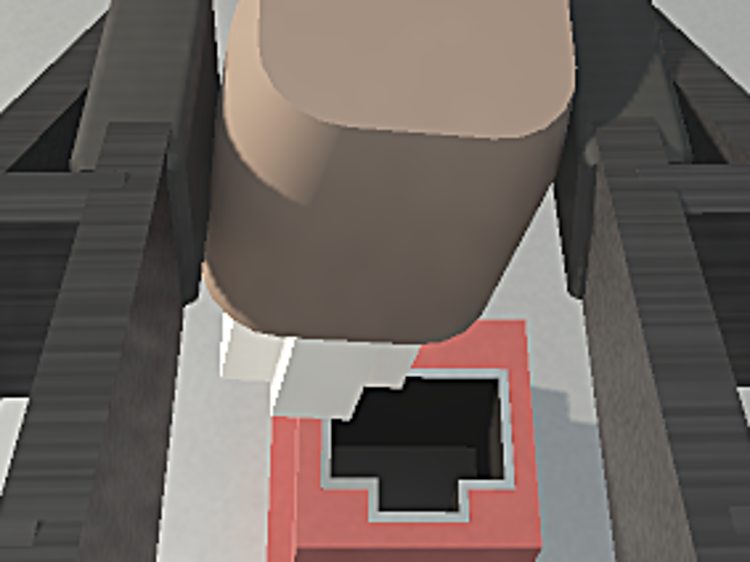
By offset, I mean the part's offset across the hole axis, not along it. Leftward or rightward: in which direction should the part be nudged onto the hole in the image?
Rightward
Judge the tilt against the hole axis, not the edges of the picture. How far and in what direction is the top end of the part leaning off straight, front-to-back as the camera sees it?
2° away from the camera
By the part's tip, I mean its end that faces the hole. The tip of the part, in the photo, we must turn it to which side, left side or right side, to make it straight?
right
